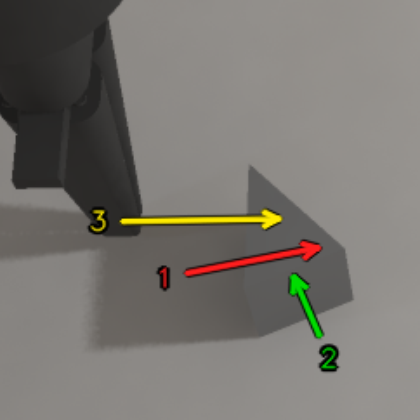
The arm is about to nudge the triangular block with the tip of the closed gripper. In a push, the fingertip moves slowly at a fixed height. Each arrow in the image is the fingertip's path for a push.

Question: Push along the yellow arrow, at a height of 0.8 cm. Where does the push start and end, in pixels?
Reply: From (122, 221) to (278, 218)

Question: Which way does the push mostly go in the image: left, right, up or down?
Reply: right

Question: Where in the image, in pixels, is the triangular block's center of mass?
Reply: (285, 259)

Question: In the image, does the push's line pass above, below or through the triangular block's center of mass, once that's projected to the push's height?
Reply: Above it

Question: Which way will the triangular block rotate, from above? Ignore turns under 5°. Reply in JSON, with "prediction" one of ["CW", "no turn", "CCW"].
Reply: {"prediction": "CW"}
